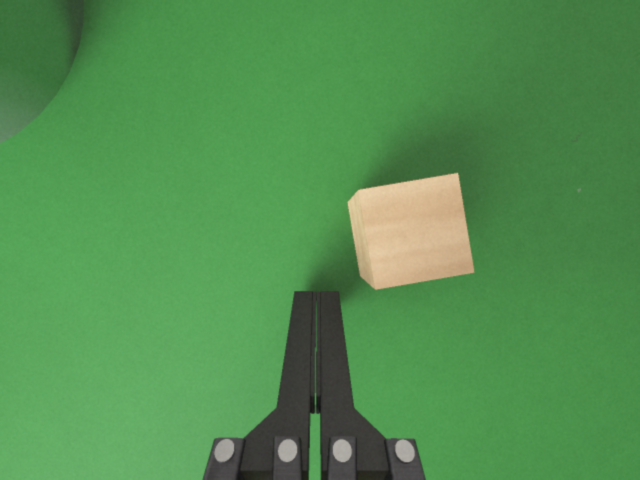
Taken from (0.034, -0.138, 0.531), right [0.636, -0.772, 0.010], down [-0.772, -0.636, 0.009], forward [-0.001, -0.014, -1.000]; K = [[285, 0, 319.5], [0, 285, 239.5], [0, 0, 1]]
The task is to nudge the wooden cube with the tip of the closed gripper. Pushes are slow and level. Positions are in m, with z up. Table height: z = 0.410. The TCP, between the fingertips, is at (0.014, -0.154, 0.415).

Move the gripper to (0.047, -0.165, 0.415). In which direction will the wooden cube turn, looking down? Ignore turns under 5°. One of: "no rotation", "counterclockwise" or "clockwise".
counterclockwise
